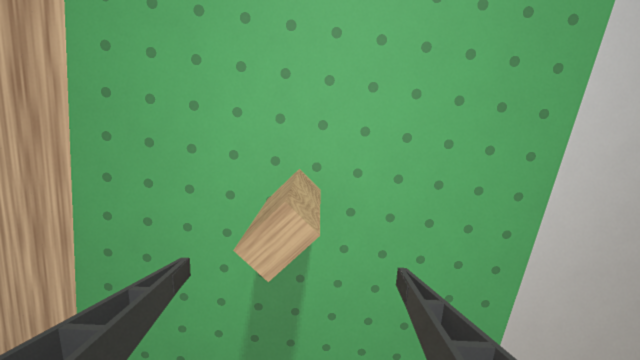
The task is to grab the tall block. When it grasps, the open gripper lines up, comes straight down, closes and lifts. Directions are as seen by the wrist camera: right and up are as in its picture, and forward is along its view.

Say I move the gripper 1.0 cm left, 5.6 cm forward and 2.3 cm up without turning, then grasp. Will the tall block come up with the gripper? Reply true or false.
true

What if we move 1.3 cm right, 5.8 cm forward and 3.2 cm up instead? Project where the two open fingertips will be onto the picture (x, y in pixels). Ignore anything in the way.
(247, 195) and (392, 202)

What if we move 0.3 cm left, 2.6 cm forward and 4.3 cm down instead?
(205, 325) and (379, 332)

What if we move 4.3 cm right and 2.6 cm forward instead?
(283, 253) and (457, 261)

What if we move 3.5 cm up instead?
(190, 197) and (396, 207)

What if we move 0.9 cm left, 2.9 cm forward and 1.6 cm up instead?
(198, 225) and (368, 233)

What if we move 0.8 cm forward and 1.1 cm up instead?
(197, 242) and (392, 251)

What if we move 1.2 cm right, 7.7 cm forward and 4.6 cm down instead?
(252, 295) and (385, 301)
